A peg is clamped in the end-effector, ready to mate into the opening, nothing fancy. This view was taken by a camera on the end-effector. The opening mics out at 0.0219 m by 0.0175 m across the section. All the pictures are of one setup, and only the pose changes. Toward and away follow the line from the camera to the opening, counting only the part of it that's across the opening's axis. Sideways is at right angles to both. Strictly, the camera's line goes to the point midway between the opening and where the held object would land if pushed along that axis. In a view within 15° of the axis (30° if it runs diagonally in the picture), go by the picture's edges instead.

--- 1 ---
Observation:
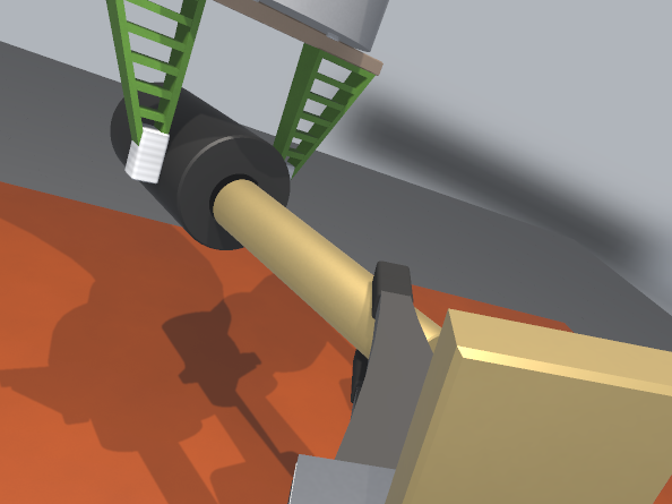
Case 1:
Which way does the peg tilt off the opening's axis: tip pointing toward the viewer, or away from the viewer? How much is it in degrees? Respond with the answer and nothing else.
6 deg toward

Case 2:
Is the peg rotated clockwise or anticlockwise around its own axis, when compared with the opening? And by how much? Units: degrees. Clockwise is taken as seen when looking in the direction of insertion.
5 deg clockwise
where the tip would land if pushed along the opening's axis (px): (236, 203)

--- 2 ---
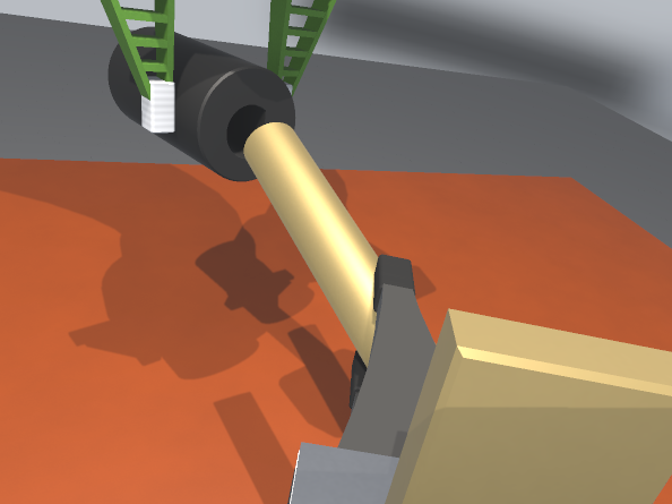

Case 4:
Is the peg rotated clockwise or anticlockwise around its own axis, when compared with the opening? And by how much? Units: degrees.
10 deg clockwise
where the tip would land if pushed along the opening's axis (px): (231, 125)

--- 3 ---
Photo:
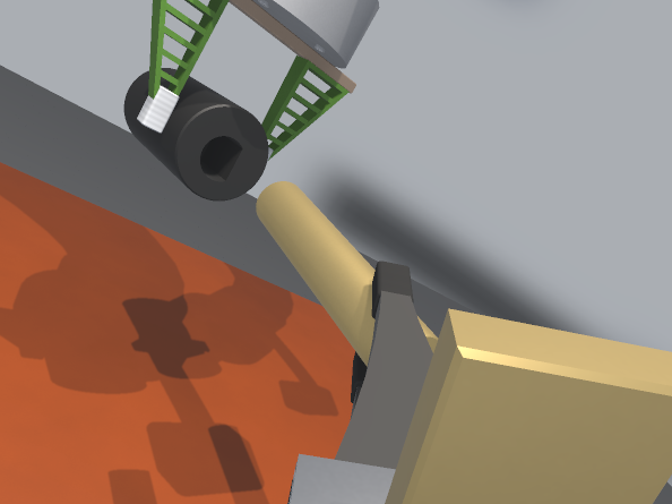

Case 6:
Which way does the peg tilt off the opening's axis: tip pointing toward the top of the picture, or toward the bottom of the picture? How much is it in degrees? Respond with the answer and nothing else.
1 deg up

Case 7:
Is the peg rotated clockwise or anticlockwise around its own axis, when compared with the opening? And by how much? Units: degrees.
1 deg clockwise
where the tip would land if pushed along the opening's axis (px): (221, 158)
